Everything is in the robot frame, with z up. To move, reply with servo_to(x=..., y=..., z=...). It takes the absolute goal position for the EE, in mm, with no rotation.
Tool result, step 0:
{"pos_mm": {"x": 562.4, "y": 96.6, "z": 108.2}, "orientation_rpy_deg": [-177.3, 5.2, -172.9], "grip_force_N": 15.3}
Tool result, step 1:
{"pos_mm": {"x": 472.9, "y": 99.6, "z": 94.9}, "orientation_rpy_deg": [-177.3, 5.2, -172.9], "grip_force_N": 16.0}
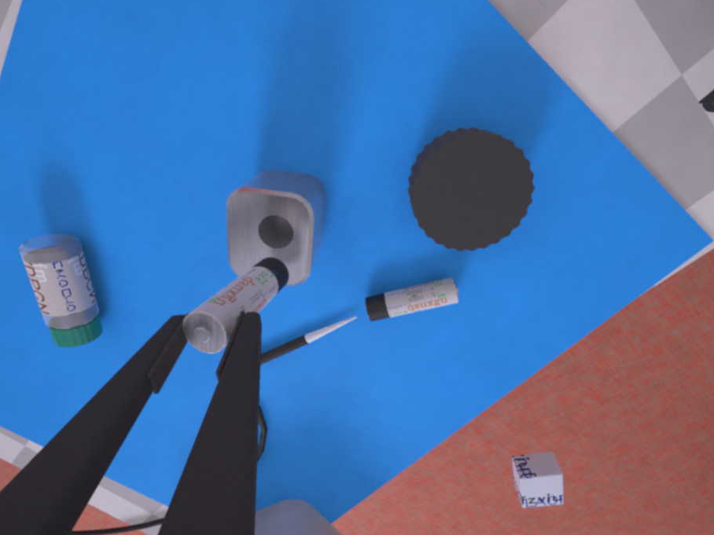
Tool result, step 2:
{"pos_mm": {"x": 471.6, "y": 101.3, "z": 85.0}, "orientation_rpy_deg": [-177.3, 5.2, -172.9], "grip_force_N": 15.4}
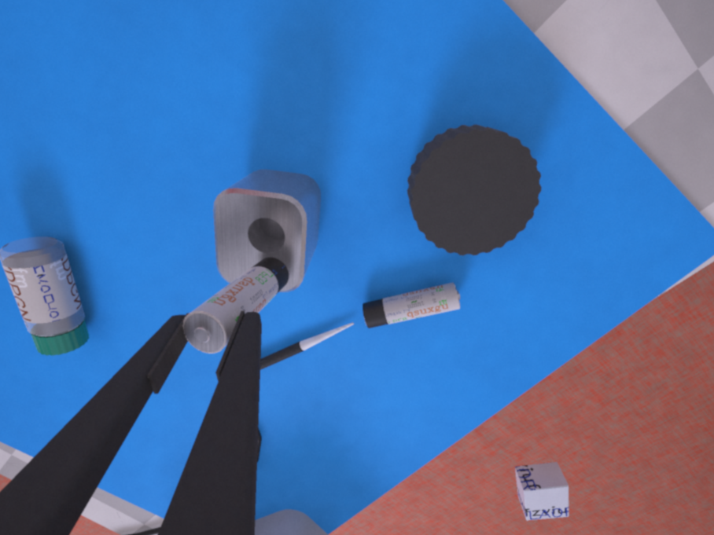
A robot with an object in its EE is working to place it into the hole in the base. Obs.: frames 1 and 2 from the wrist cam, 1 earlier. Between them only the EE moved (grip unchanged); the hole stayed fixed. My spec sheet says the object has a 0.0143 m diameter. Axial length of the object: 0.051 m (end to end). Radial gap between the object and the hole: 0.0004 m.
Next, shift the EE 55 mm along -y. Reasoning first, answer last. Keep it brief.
Now at {"x": 471.6, "y": 101.3, "z": 85.0}
Move by {"x": 0.0, "y": -55.0, "z": 0.0}
x: 471.6 + 0.0 = 471.6
y: 101.3 - 55.0 = 46.3
z: 85.0 + 0.0 = 85.0
=> servo_to(x=471.6, y=46.3, z=85.0)
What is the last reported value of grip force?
15.4 N
